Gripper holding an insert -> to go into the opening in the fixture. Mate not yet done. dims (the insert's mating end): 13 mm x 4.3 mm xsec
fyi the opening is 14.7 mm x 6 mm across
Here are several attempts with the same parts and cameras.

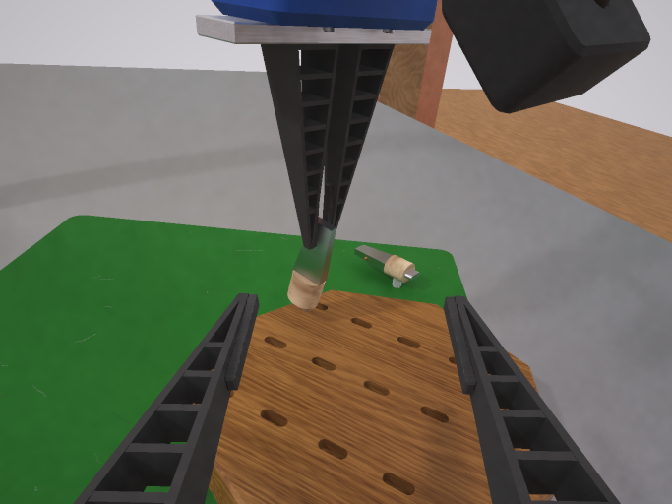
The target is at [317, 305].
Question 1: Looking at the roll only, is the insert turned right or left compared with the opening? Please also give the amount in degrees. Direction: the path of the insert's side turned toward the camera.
1 degree left

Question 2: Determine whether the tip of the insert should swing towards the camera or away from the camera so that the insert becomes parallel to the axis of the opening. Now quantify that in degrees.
10 degrees towards

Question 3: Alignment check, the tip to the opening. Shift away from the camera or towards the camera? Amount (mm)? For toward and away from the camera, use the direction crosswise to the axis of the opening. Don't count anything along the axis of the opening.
16.5 mm away

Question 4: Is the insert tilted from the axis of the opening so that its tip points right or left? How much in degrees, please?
10 degrees left
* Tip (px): [300, 305]
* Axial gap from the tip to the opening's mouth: 10.5 mm

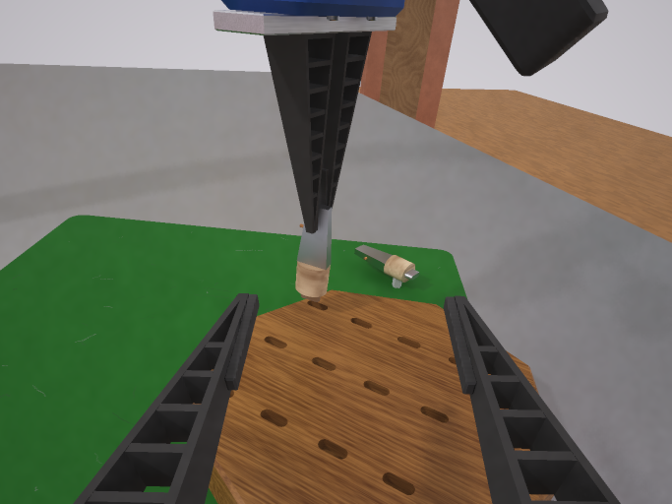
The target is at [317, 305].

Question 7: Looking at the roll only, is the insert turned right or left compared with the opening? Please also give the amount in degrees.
9 degrees right

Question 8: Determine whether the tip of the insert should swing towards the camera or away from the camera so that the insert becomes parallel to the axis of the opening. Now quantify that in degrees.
1 degree towards

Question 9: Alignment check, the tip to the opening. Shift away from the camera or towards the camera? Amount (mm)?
8.8 mm away

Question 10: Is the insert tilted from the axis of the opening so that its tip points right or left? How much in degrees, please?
2 degrees left
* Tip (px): [310, 298]
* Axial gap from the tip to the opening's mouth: 11.2 mm

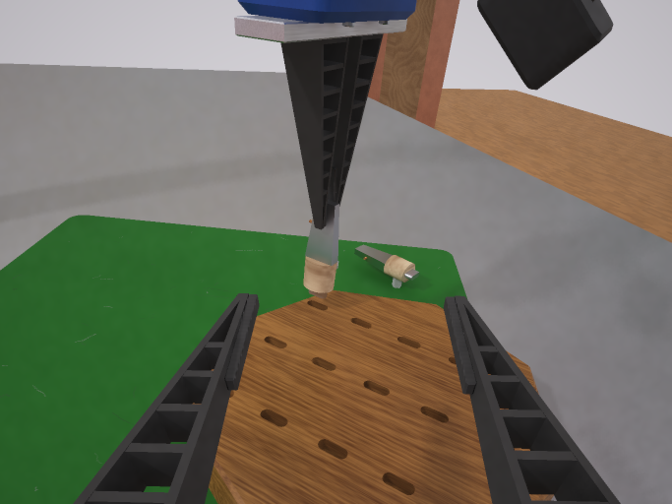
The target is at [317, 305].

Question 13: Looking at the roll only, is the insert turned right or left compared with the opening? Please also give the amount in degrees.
0 degrees

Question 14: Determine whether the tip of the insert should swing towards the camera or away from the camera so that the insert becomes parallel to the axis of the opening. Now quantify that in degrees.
2 degrees away

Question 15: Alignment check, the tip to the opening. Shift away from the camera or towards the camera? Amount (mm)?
3.1 mm away

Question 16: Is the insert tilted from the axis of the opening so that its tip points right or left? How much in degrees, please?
2 degrees left
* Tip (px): [317, 294]
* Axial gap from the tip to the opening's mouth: 10.3 mm

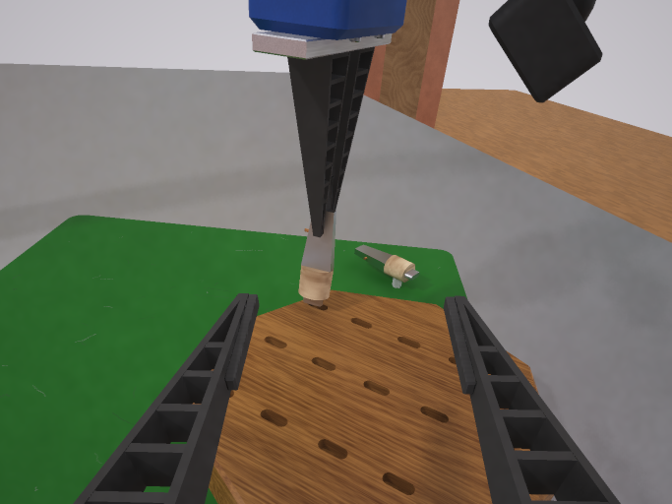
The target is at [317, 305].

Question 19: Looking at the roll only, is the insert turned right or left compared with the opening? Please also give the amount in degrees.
14 degrees right

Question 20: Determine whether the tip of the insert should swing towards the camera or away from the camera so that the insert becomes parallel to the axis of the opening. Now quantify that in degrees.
6 degrees away

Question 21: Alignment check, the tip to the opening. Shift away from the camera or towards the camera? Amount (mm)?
5.5 mm away

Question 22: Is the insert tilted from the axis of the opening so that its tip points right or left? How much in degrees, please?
4 degrees left
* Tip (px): [312, 303]
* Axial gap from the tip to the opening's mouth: 5.2 mm

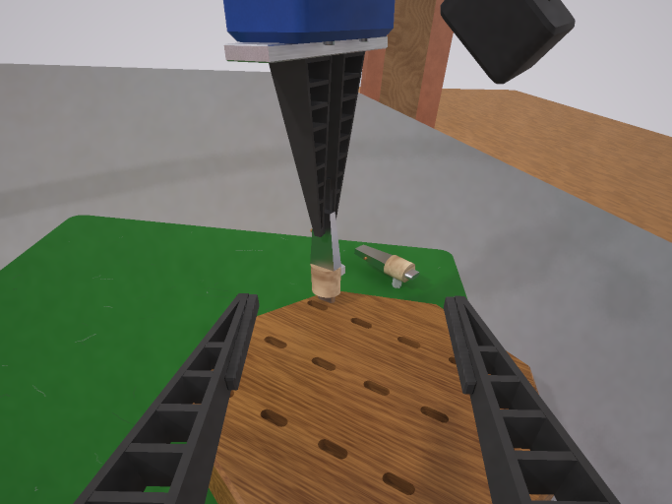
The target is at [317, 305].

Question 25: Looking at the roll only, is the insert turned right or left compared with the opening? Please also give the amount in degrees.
5 degrees left

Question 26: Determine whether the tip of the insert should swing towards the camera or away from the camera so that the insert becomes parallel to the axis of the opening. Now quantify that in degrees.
2 degrees away

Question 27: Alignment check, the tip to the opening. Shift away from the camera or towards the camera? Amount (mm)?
5.8 mm towards

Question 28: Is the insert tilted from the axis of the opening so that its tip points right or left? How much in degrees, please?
5 degrees right
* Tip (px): [326, 299]
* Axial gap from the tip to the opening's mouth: 1.1 mm

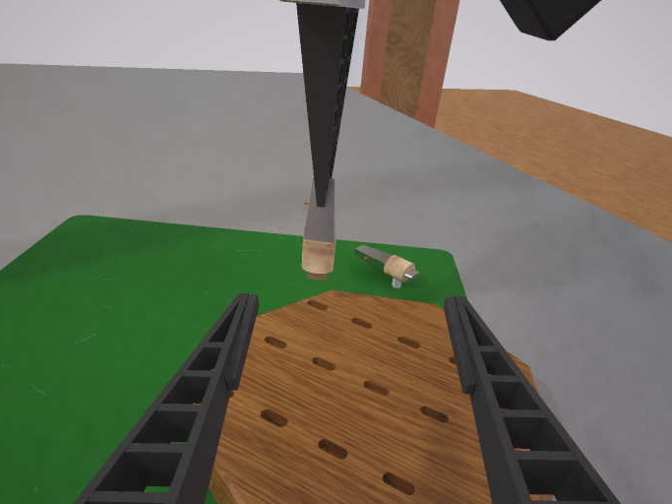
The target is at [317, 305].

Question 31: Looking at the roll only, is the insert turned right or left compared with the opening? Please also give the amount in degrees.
22 degrees right

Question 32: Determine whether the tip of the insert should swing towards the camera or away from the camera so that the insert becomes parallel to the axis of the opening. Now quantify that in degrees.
7 degrees away

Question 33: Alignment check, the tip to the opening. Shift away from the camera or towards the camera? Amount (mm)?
1.0 mm towards

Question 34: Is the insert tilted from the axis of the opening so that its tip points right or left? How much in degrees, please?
1 degree left
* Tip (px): [316, 278]
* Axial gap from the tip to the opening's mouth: 20.0 mm

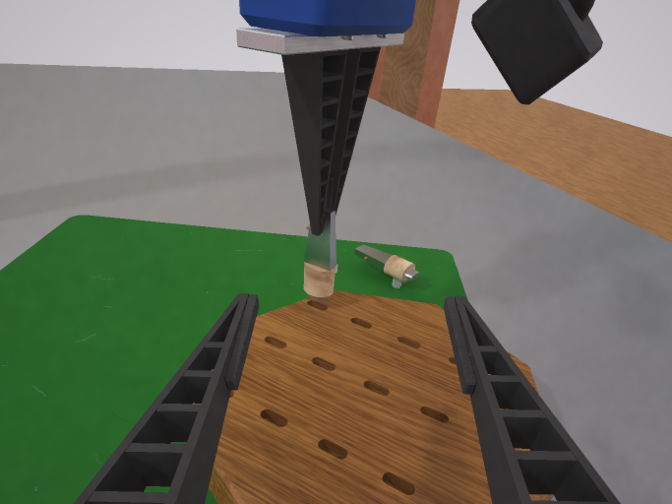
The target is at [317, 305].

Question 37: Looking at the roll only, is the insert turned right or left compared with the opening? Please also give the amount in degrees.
0 degrees

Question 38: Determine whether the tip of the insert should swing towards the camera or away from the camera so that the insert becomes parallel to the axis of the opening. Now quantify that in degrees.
0 degrees

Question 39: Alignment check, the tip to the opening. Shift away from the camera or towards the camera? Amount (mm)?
0.0 mm

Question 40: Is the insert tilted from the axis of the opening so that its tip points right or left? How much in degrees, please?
0 degrees
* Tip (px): [317, 298]
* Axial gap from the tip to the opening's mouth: 5.3 mm

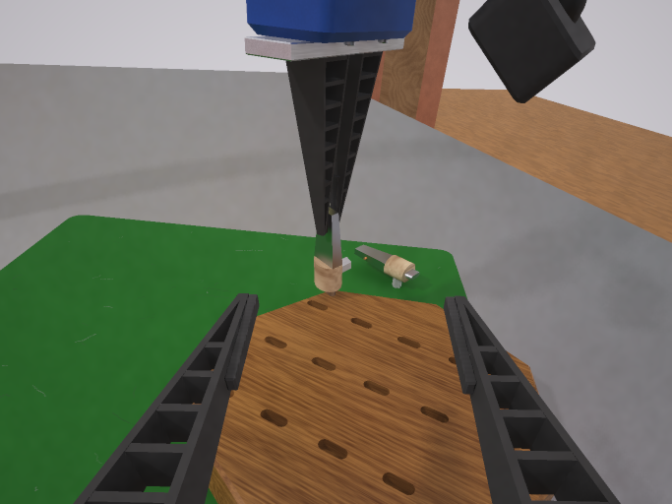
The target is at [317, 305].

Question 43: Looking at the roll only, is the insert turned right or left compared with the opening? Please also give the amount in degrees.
20 degrees left

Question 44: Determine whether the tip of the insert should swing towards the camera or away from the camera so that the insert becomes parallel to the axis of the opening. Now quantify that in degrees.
7 degrees towards

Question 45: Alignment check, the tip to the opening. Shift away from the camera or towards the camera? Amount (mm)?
13.2 mm towards

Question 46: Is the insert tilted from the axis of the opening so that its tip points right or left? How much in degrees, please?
3 degrees right
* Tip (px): [328, 291]
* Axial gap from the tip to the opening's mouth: 2.8 mm
